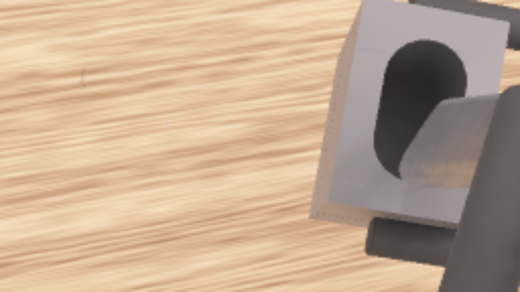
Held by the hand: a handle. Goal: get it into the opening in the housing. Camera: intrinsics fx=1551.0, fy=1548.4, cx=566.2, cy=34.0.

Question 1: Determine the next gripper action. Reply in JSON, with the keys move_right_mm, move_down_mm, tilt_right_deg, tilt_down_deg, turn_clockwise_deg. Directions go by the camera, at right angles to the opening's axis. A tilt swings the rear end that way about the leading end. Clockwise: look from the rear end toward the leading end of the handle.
{"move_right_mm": 0.0, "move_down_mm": -4.7, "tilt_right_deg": -12, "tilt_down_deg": -4, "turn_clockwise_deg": -24}
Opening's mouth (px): (420, 110)
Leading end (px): (423, 143)
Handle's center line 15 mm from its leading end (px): (463, 141)
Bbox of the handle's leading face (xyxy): [403, 117, 443, 168]
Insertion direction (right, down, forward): [-0.20, 0.15, 0.97]
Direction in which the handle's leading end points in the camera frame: [-0.40, 0.08, 0.91]

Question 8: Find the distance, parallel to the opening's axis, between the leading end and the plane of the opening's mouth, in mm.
Hard to tell when looking along the axis: about 0 to 9 mm. A look from the side would help.
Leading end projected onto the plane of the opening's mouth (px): (419, 145)
